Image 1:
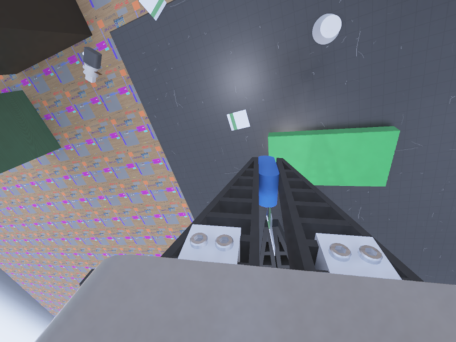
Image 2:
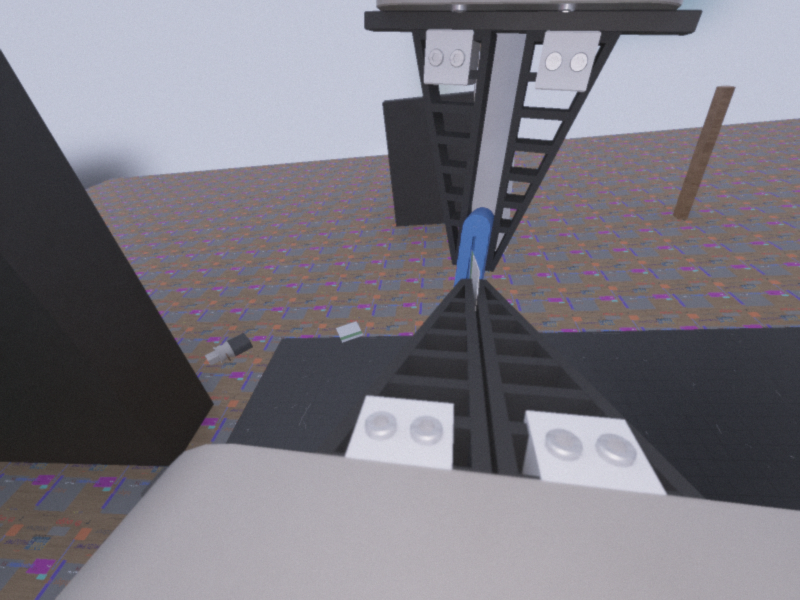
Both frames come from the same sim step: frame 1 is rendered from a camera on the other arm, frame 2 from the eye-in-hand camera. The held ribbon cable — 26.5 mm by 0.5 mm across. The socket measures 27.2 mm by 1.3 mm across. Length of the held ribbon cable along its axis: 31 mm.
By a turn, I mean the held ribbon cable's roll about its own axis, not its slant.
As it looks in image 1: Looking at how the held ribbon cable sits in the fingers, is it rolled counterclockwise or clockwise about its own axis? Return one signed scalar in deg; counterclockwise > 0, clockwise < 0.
0
